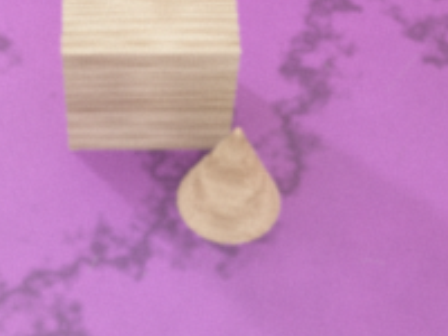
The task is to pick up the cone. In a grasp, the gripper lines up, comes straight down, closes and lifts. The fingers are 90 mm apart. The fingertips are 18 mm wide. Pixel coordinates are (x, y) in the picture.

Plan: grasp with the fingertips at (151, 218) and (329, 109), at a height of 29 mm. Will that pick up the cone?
Yes.
